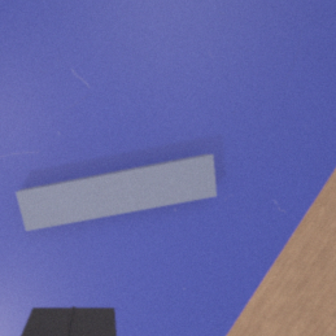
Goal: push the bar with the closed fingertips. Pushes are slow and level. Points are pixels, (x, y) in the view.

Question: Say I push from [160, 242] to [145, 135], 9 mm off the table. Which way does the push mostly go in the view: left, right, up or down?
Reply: up

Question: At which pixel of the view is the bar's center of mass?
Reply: [116, 192]

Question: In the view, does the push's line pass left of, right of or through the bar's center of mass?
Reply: Right of it

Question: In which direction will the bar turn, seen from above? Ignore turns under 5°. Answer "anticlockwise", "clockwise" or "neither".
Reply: anticlockwise
